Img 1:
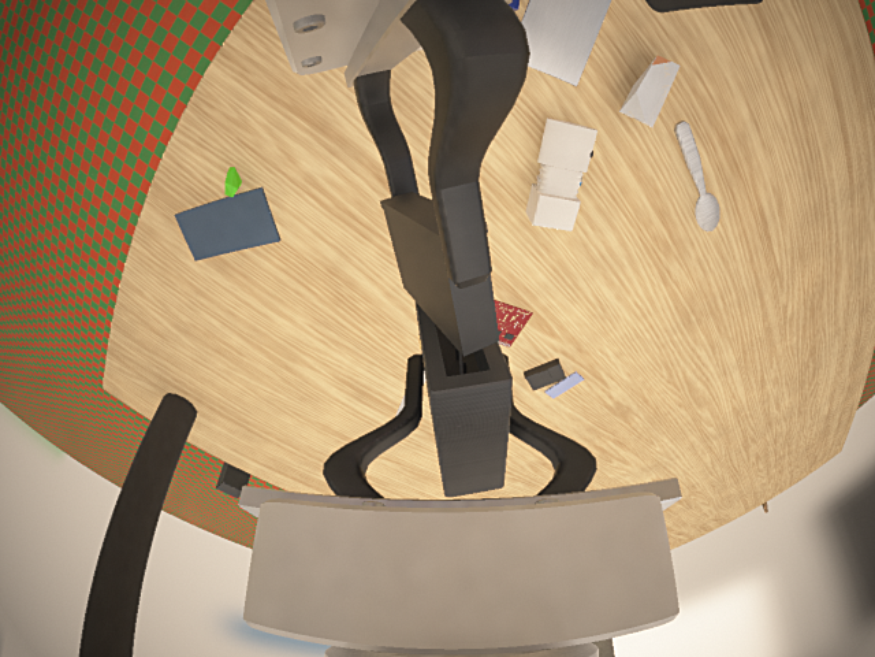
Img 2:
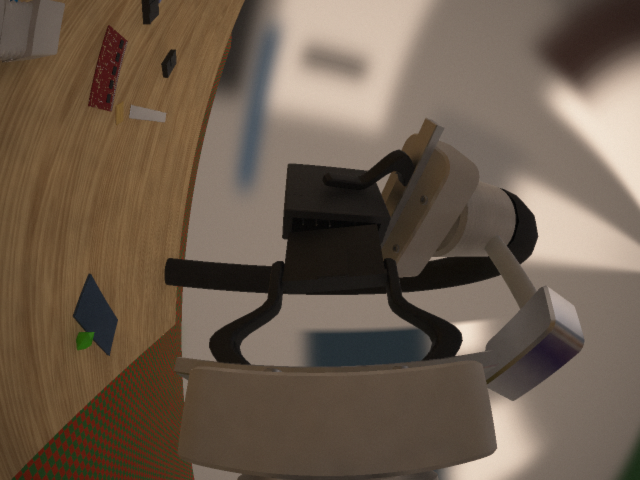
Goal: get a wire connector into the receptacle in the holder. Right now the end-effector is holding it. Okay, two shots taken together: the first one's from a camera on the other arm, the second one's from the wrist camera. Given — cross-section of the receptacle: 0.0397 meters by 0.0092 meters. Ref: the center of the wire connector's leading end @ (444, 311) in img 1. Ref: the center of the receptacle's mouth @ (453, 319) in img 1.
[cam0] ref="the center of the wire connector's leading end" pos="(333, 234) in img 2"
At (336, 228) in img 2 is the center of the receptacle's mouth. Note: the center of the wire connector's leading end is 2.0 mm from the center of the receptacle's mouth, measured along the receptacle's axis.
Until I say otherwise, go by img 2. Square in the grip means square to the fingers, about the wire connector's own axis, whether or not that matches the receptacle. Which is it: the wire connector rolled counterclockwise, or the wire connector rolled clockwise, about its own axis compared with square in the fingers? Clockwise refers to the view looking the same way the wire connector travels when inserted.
counterclockwise
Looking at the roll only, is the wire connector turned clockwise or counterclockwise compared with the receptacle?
counterclockwise
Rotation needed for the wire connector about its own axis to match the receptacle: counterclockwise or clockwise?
clockwise
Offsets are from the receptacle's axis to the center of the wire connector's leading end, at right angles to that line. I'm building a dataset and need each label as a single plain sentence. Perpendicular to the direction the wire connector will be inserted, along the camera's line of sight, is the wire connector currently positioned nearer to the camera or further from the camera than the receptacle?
It is positioned further from the camera.
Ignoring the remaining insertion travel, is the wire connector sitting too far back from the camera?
Yes.
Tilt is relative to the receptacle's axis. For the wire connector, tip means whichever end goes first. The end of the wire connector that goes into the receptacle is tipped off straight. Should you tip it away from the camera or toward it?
away
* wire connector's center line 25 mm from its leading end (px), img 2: (334, 281)
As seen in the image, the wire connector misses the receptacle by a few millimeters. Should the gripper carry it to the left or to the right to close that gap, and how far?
To the right, 1.9 mm
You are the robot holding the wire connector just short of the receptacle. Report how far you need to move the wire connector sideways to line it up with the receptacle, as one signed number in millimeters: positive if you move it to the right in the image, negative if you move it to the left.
+1.9 mm
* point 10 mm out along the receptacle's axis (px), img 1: (450, 284)
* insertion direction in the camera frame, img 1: [0.07, 0.81, 0.59]
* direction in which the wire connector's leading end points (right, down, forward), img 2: [0.00, -0.74, 0.67]
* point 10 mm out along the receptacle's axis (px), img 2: (338, 243)
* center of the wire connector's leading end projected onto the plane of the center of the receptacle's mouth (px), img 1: (444, 317)
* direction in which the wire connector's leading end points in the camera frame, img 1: [0.18, 0.82, 0.54]
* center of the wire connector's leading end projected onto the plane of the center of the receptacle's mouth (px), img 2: (332, 231)
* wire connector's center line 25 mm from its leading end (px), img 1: (423, 214)
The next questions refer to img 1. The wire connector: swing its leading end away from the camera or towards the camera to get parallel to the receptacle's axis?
away
